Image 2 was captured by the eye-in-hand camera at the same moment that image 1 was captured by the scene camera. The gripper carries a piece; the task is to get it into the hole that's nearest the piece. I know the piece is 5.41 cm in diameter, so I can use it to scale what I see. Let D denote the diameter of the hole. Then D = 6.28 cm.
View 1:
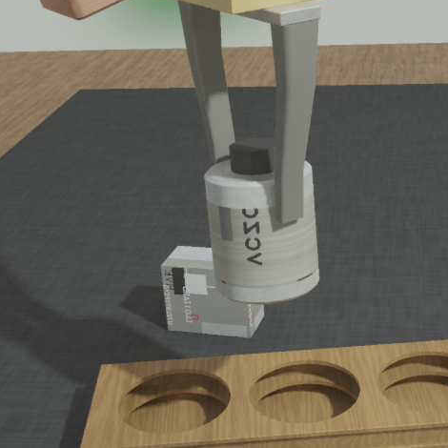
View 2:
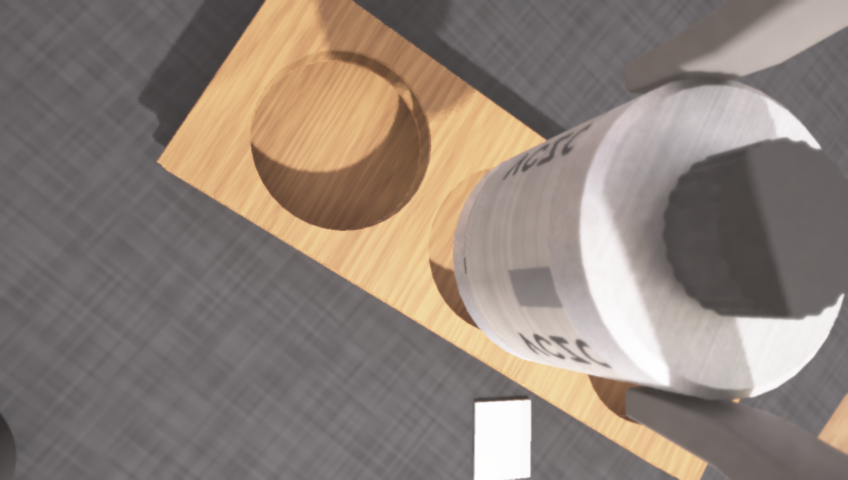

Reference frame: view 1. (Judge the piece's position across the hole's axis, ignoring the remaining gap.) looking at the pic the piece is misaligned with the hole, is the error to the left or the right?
to the left
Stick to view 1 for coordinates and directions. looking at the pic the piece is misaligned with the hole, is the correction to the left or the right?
to the right
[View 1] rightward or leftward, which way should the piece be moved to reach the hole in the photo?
rightward
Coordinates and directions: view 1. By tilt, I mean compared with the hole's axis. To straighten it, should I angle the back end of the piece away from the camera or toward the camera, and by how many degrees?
Toward the camera, 5 degrees
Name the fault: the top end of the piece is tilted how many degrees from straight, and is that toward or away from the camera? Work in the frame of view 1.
5 degrees away from the camera
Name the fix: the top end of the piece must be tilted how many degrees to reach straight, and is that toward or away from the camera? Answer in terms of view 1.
5 degrees toward the camera
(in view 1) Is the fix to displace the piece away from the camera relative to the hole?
Yes
